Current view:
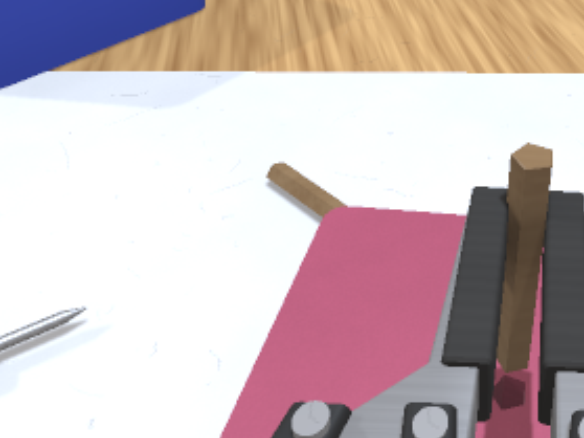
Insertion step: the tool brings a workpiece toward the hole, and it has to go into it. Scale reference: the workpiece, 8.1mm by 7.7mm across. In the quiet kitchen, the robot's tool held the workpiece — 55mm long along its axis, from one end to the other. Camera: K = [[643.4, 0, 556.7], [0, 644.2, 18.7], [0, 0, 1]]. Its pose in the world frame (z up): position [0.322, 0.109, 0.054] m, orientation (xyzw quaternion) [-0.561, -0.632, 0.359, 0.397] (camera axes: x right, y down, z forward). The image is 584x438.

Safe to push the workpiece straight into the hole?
Yes. It's lined up and straight, so guide it straight in.

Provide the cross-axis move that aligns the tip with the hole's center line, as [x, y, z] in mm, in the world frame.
[0.0, 0.0, 0.0]

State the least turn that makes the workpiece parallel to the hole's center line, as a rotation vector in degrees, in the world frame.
[0, 0, 0]
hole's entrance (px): (509, 392)
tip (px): (513, 357)
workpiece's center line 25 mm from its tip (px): (521, 273)
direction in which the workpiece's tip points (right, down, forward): [-0.10, 0.90, 0.43]
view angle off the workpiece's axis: 37 degrees
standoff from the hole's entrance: 12 mm
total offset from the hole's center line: 0 mm
